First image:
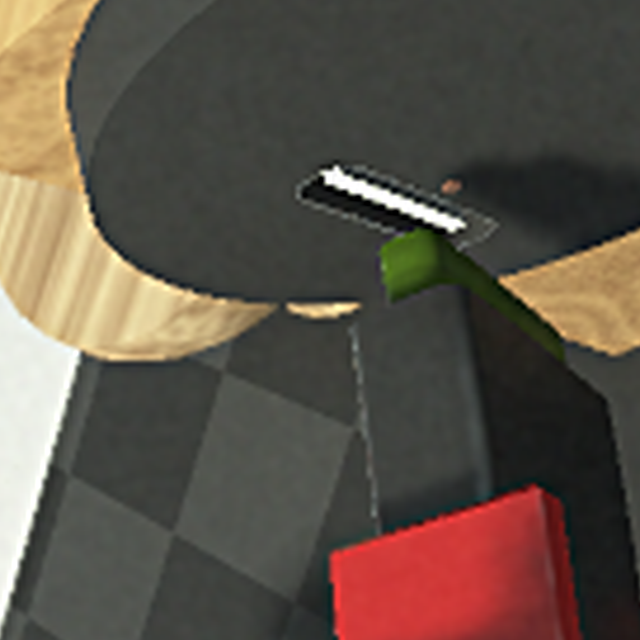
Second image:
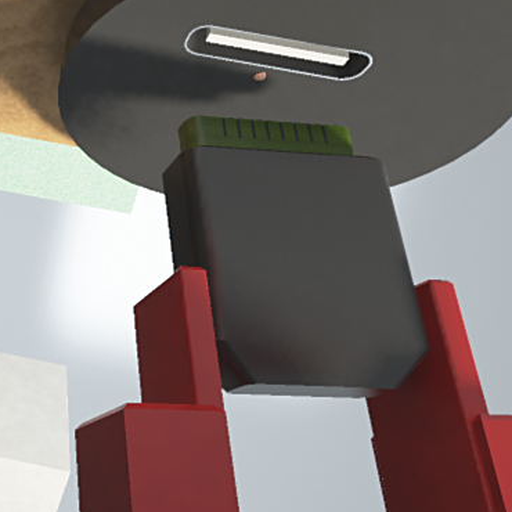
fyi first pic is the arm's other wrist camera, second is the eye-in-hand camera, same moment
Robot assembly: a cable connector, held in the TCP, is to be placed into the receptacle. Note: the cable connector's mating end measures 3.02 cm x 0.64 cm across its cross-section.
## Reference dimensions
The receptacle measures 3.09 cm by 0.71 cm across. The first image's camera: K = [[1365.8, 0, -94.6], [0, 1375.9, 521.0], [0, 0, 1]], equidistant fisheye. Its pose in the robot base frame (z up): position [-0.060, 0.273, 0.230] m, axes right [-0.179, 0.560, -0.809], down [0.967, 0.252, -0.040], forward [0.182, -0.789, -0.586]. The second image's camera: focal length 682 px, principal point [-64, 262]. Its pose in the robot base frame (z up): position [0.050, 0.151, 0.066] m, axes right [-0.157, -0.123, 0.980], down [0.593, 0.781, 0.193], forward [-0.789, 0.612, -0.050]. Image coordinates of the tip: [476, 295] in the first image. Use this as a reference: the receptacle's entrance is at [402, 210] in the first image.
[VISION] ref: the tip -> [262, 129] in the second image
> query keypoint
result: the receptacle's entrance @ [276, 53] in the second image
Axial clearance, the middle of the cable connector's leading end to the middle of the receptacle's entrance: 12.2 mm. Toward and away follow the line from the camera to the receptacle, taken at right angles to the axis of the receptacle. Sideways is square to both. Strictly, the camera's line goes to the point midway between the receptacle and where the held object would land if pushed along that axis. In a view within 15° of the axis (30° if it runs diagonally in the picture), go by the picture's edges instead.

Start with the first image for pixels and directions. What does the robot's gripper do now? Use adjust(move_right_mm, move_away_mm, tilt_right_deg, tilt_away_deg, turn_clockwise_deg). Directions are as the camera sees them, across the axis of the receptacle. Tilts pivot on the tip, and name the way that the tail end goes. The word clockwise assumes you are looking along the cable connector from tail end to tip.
adjust(-4.8, 3.2, 5, 9, -5)
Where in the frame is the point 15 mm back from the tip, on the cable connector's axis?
[501, 434]
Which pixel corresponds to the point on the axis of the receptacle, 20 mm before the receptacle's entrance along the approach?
[454, 390]
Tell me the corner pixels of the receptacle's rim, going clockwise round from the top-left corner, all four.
[287, 193], [342, 161], [501, 226], [452, 252]
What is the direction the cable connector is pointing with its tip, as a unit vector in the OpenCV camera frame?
[0.01, -0.93, 0.36]
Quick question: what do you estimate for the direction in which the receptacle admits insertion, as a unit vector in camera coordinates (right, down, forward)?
[-0.14, -0.96, 0.26]
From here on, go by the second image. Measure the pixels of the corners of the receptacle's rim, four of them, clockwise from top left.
[196, 24], [377, 56], [353, 81], [181, 50]
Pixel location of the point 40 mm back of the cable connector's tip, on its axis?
[302, 350]
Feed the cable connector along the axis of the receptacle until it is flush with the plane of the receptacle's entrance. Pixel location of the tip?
[264, 73]
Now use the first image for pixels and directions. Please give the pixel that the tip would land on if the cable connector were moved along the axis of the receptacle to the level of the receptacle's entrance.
[443, 185]
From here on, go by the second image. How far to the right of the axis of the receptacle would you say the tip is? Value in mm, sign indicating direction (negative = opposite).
-1.8
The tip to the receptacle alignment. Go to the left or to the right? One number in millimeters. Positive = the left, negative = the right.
-1.8
